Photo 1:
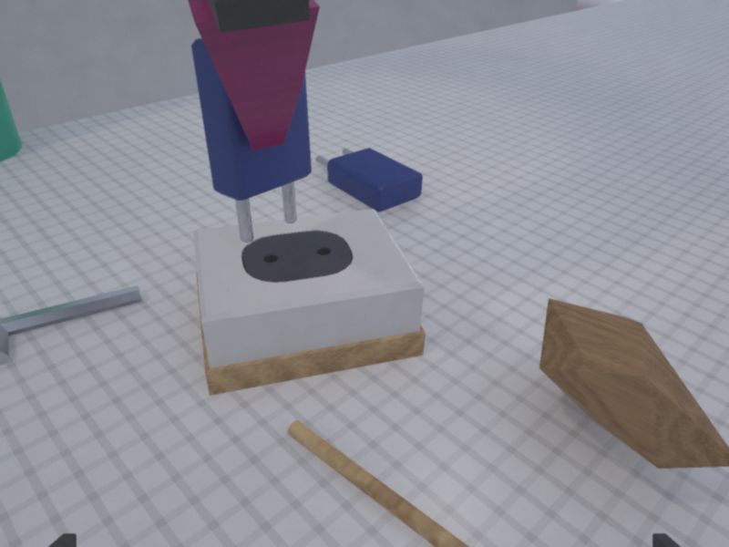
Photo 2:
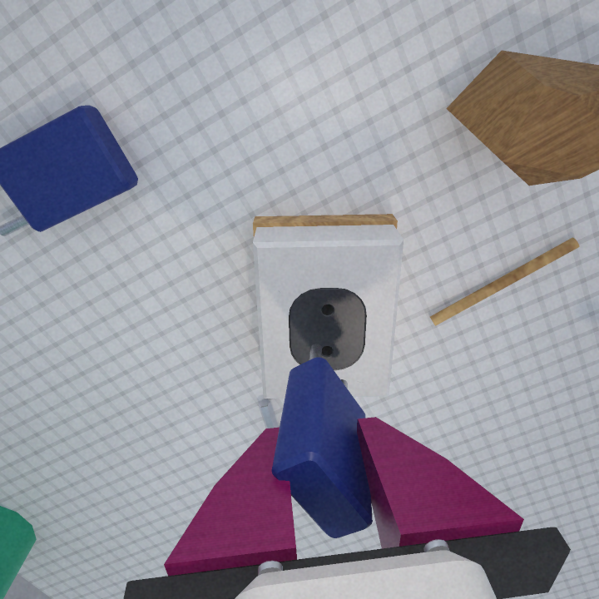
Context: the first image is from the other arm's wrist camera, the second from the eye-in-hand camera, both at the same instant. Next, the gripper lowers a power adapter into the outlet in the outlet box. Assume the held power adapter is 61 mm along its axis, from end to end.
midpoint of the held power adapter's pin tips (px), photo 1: (269, 230)
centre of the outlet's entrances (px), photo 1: (297, 254)
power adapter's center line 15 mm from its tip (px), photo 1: (265, 188)
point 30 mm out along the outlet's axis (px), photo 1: (293, 175)
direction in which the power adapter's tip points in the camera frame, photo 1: [0.02, 0.87, 0.49]
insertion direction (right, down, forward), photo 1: [-0.02, 0.82, 0.57]
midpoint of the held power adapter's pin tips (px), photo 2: (329, 365)
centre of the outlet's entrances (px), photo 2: (327, 331)
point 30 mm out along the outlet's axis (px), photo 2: (333, 376)
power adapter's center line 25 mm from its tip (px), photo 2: (327, 409)
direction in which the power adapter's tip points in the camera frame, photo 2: [0.09, -0.46, 0.88]
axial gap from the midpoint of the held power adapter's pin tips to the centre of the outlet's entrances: 11.1 mm
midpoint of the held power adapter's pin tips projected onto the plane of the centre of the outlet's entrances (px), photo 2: (327, 350)
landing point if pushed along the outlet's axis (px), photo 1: (272, 258)

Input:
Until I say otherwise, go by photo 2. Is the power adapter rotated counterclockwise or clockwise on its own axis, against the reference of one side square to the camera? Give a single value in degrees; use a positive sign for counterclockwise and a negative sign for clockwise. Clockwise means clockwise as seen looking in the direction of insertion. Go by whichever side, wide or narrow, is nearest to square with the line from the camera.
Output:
34

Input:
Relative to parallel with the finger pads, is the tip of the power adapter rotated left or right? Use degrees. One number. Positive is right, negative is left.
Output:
11

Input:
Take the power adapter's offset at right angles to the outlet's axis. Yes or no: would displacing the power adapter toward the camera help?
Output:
Yes

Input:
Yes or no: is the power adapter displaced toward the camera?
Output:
No

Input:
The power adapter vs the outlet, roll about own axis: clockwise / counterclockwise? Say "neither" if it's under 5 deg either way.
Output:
counterclockwise

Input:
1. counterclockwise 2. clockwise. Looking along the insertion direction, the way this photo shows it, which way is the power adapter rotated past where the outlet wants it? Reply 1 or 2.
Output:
1

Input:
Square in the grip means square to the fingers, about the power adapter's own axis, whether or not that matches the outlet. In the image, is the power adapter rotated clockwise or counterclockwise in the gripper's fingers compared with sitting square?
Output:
counterclockwise

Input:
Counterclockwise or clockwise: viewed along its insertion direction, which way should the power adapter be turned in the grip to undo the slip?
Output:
It should be turned clockwise in the grip.

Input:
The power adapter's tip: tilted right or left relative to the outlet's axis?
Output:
right
